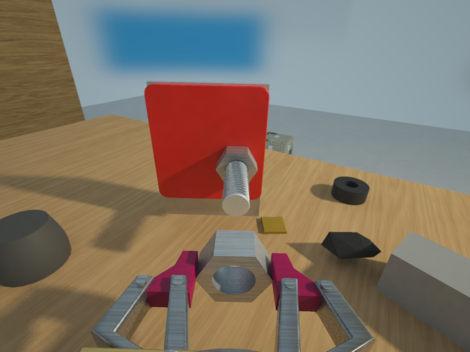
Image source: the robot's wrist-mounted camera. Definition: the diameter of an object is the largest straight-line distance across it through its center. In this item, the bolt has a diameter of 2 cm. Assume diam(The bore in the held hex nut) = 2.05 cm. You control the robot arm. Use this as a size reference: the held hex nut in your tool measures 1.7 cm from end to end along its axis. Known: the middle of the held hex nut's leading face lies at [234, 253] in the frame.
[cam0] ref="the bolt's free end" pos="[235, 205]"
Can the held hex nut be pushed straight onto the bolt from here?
Yes. It's lined up and straight, so push it straight on.

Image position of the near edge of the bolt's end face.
[236, 194]

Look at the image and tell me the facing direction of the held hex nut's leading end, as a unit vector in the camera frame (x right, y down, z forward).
[0.02, -0.48, 0.88]

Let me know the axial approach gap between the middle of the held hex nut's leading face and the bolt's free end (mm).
43 mm

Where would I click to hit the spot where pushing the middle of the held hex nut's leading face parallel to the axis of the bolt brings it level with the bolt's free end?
[235, 205]

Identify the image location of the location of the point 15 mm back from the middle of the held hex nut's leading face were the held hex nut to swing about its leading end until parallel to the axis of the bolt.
[234, 277]
